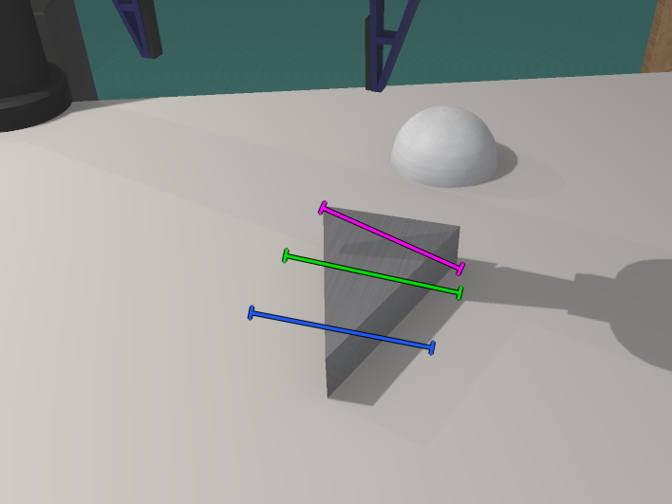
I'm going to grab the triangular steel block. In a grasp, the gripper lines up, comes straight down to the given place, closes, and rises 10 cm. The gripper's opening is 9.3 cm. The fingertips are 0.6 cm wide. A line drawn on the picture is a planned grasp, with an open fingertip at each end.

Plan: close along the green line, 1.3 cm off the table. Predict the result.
It's held firmly, and lifts cleanly.
